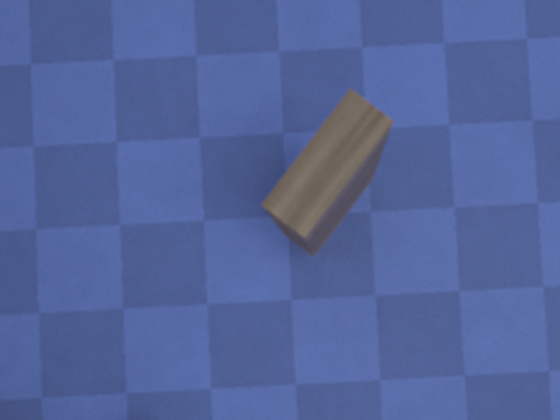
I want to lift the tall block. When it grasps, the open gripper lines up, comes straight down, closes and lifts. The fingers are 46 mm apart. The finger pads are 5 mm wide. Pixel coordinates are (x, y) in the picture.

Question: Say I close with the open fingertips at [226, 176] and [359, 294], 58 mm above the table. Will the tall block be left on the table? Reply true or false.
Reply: false
